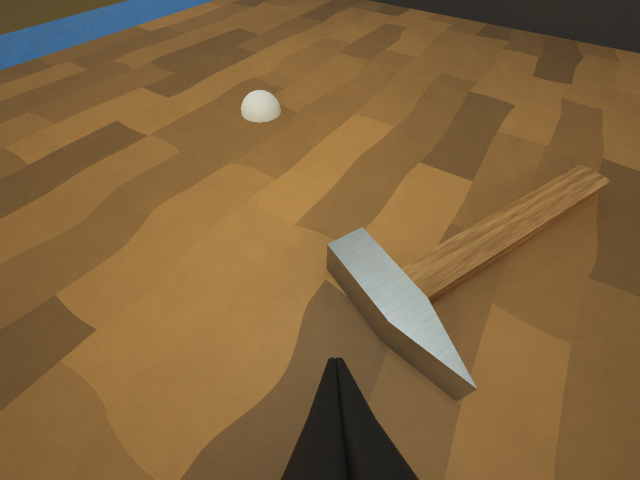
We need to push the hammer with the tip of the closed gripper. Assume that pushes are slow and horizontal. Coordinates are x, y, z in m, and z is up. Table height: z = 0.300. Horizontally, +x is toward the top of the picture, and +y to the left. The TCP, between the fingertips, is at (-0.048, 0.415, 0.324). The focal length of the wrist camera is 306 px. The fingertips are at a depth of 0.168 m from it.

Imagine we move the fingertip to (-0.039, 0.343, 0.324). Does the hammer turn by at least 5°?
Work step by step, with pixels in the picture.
The push goes from (335, 360) to (461, 343).
In the picture, it goes mostly right.
The center of mass is at (400, 287). Projected to the push's height, it's at (403, 280).
The push's line passes below the center of mass.
Pushing right, below the center of mass, turns it counterclockwise.
Answer: Yes.
